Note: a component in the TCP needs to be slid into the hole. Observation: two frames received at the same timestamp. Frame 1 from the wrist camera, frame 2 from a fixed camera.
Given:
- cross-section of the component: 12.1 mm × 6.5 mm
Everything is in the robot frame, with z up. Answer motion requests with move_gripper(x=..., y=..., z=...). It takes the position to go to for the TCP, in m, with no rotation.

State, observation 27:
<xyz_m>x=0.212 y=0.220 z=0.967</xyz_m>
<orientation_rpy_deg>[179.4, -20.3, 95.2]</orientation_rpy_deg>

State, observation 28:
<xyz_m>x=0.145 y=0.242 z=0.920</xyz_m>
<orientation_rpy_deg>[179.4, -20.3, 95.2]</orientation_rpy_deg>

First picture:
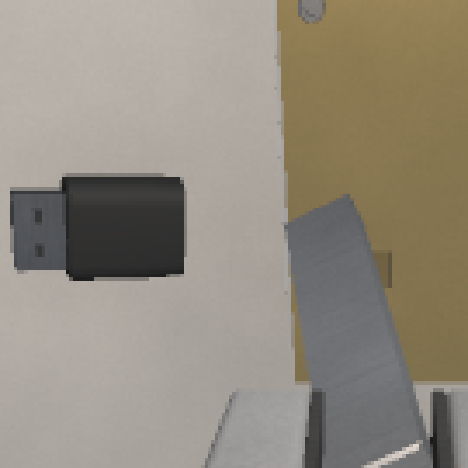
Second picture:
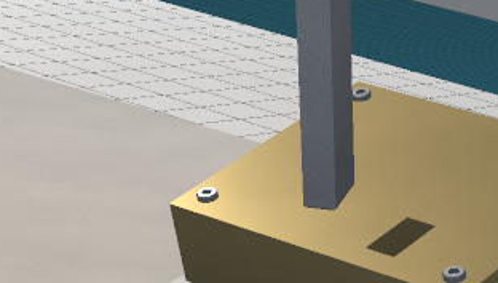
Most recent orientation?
[179.4, -20.3, 95.2]
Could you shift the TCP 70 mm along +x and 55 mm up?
move_gripper(x=0.215, y=0.242, z=0.975)
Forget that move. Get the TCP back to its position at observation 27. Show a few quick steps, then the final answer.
Now at x=0.145 y=0.242 z=0.920
Move by x=0.067 y=-0.022 z=0.047
x: 0.145 + 0.067 = 0.212
y: 0.242 - 0.022 = 0.220
z: 0.920 + 0.047 = 0.967
So: move_gripper(x=0.212, y=0.220, z=0.967)
